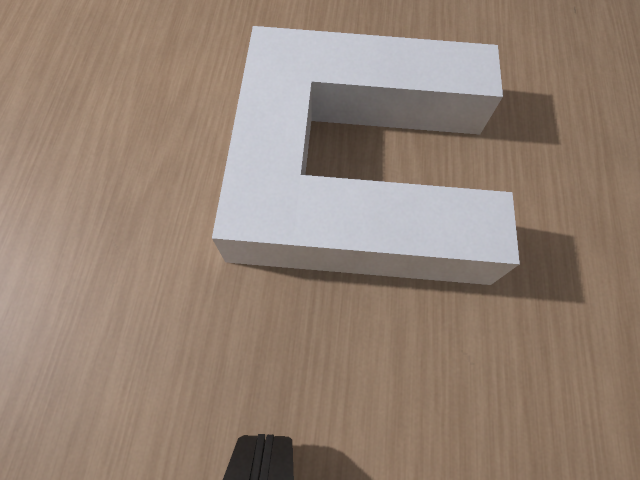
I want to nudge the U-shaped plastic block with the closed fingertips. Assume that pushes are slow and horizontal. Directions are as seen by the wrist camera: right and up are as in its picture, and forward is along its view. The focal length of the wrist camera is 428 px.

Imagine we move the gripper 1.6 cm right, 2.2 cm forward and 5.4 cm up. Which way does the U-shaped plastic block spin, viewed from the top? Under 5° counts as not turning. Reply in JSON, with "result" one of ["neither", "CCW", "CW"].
{"result": "neither"}

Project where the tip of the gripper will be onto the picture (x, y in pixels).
[333, 217]

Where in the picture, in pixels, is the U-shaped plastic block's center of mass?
[350, 148]
